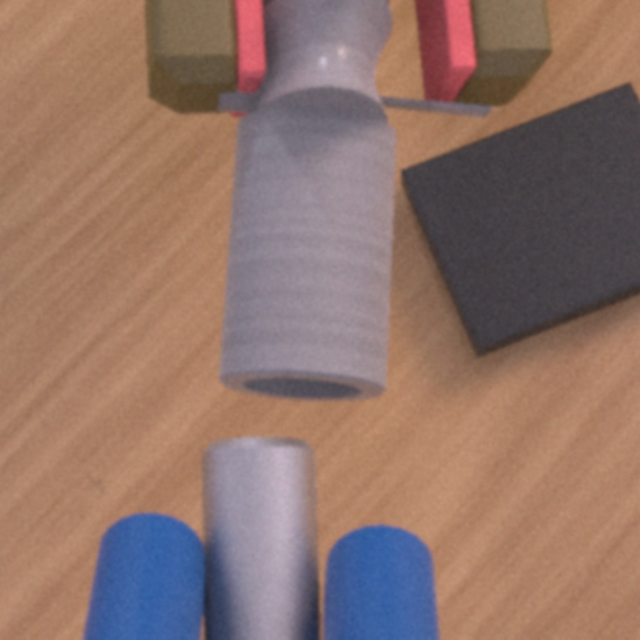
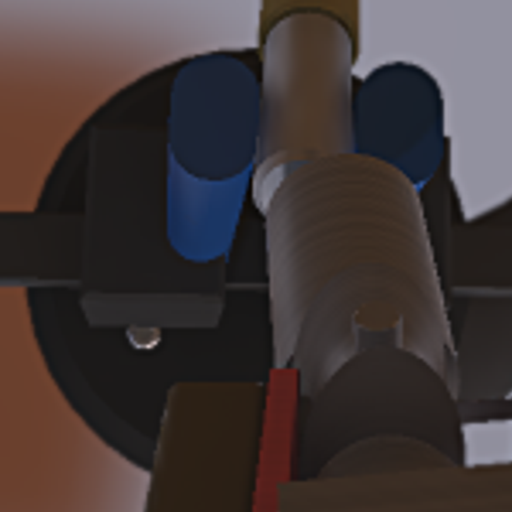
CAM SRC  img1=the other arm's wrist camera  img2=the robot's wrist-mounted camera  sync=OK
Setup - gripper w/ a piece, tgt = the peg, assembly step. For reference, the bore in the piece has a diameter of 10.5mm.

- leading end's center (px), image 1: [301, 388]
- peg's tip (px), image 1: [258, 442]
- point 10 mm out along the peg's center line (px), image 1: [255, 326]
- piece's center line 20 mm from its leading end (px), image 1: [314, 169]
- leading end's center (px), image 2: [343, 217]
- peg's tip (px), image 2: [302, 194]
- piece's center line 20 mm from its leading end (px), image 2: [365, 359]
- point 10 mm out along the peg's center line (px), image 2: [299, 259]
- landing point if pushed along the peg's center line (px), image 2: [343, 189]
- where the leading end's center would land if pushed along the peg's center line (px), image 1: [303, 442]
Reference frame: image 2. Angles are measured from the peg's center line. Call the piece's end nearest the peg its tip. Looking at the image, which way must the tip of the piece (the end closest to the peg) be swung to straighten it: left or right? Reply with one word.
right
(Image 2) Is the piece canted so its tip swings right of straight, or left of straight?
Left
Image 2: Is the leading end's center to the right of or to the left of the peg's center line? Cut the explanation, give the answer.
right
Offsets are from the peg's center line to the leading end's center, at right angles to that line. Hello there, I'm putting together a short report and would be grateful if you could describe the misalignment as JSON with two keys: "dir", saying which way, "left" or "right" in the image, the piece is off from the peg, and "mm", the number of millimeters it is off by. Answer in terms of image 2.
{"dir": "right", "mm": 4.0}
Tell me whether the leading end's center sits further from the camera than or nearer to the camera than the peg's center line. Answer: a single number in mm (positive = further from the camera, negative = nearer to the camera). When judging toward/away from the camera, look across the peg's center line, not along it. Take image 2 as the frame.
-0.7
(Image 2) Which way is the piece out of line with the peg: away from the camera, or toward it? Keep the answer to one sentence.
It is out of line toward the camera.
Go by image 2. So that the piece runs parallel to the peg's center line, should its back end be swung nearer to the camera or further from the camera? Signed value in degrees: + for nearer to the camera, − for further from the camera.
-1
